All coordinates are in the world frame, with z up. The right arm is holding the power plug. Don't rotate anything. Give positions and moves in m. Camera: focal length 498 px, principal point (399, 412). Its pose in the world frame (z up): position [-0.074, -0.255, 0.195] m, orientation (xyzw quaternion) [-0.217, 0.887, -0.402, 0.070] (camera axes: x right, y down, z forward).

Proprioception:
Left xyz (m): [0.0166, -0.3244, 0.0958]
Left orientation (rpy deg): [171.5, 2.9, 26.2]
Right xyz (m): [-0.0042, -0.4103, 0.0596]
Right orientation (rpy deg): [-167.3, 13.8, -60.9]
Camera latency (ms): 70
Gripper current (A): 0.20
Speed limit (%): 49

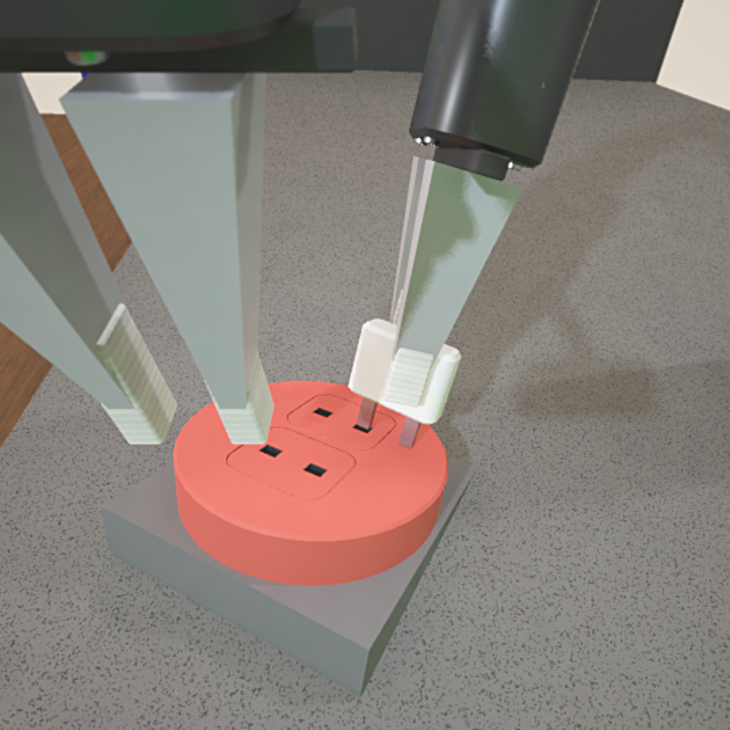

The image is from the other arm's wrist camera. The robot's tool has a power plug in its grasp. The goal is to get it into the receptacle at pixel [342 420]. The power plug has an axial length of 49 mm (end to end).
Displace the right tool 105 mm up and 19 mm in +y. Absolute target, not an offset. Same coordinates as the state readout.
[-0.0042, -0.3913, 0.1646]

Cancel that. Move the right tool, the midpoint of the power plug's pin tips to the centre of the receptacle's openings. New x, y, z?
[0.0188, -0.4114, 0.0579]

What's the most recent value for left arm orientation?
[171.5, 2.9, 26.2]
